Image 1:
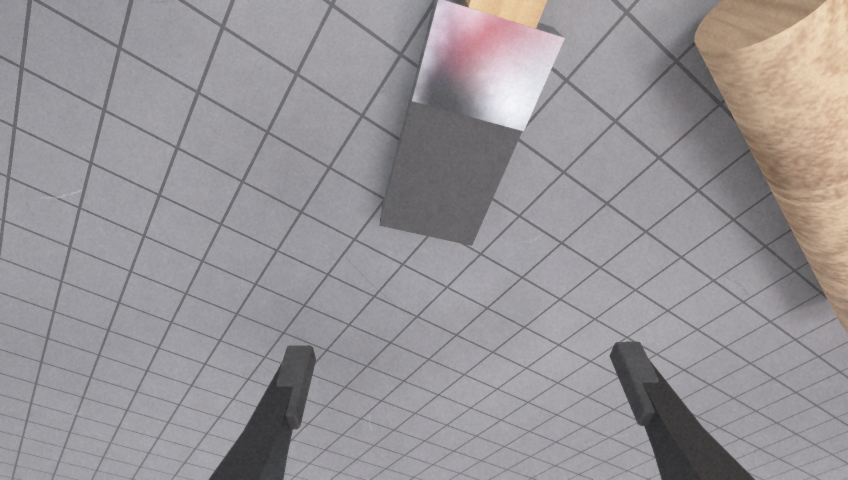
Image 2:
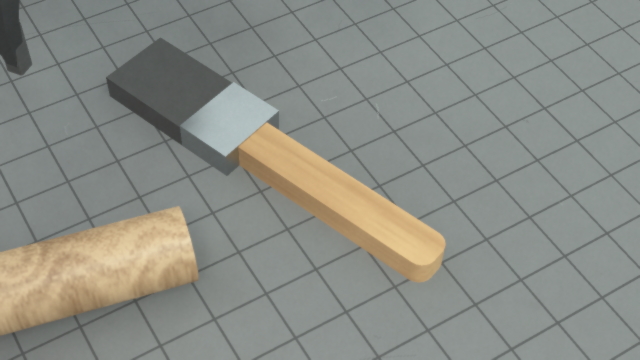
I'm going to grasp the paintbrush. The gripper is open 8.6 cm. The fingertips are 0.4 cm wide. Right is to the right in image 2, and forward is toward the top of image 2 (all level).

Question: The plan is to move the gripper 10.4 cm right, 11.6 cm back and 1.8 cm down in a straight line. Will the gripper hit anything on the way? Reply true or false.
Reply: false
